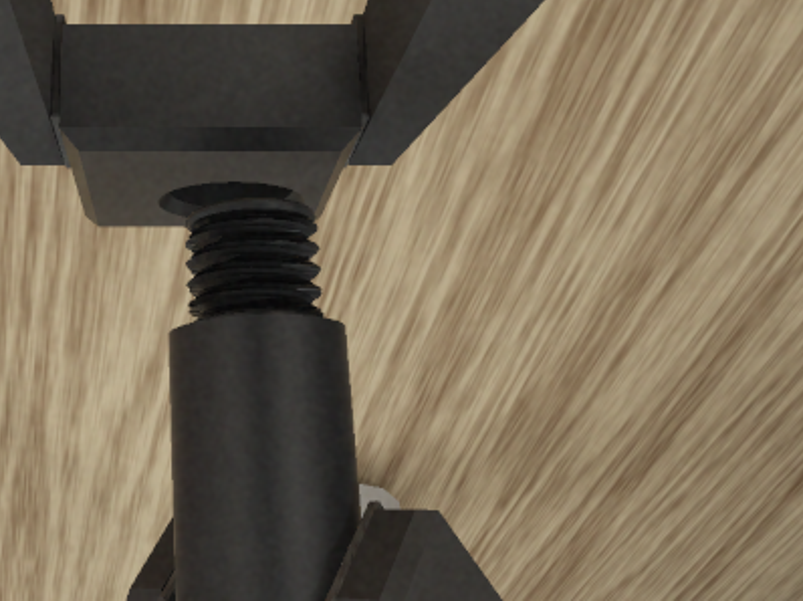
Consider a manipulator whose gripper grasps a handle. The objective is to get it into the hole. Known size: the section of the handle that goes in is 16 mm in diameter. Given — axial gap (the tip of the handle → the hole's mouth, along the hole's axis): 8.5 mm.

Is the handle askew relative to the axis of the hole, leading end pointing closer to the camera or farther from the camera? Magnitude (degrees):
1 degree farther
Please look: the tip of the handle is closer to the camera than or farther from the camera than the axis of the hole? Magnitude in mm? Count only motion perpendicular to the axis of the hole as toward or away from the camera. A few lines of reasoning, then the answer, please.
Leading end at (250, 215), hole at (231, 202)
Gap along the axis ≈ 8.5 mm
Pushed straight in, it lands at (248, 147)
Its miss has a component of 54.5 px closer to the camera
Scale that way ≈ 2.18 px/mm
Offset = 54.5 / 2.18 = 25.0 mm
So: 25.0 mm closer
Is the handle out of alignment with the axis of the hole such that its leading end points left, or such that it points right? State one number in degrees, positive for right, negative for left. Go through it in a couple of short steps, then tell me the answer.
Leading end at (250, 215)
30 mm back along its center line: (264, 478)
If it were straight, that would be at (256, 479)
The difference has a component of 8.4 px right
At about 9.11 px/mm, that's 8.4 / 9.11 = 0.9 mm
Its tail end leans asin(0.9 / 30) = 2° that way, so its leading end points left
So: -2
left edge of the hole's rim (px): (169, 203)
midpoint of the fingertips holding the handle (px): (265, 550)
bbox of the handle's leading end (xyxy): [190, 197, 311, 231]
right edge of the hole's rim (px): (292, 201)
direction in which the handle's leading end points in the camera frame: [-0.03, -0.93, 0.36]
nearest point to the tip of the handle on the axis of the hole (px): (232, 261)
